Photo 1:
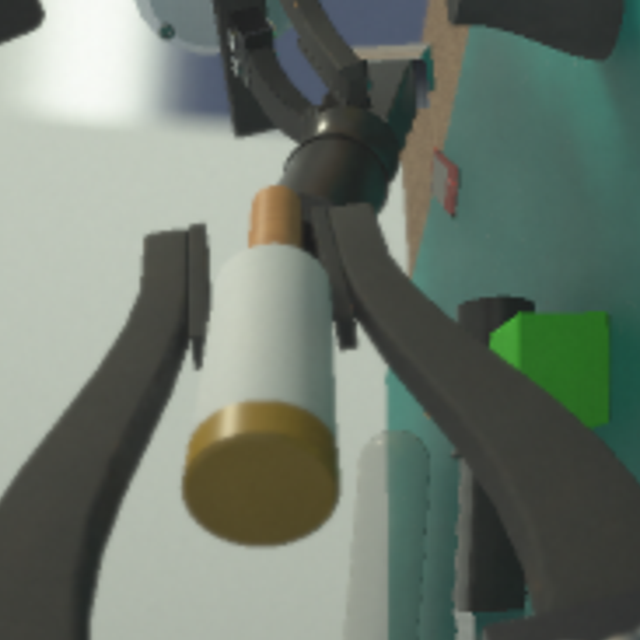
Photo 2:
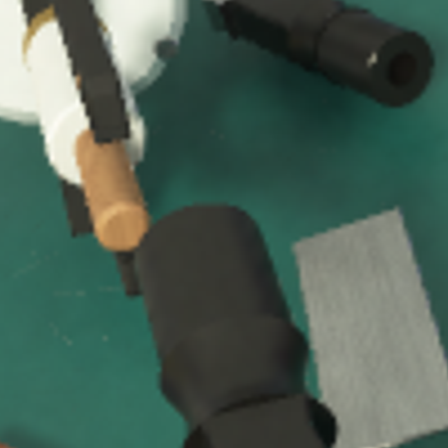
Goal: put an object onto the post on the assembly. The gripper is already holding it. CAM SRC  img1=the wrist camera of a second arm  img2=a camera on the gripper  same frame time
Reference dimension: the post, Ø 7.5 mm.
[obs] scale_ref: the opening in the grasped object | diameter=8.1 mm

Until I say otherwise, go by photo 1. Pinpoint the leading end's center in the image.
x=306, y=243
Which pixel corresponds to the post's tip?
x=276, y=205
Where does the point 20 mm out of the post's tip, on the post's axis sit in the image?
x=278, y=154
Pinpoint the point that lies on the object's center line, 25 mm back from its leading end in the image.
x=339, y=175
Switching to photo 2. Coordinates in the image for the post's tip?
x=124, y=230
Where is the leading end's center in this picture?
x=198, y=250
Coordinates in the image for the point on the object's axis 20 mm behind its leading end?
x=232, y=359
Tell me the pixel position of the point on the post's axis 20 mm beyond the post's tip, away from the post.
x=149, y=308
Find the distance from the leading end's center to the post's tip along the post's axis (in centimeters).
0.3 cm
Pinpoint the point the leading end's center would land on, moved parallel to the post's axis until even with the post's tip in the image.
x=193, y=238
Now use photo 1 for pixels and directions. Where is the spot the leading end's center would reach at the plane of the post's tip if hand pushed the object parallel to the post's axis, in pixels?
x=306, y=253
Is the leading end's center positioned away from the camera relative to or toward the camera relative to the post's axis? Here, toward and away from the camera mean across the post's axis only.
Away
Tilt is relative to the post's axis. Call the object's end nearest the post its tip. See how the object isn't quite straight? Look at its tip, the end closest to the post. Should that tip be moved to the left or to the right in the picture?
Right
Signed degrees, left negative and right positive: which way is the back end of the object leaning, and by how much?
+14°
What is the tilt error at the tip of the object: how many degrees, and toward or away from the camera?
3° away from the camera
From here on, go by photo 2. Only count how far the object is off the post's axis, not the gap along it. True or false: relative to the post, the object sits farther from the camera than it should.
True
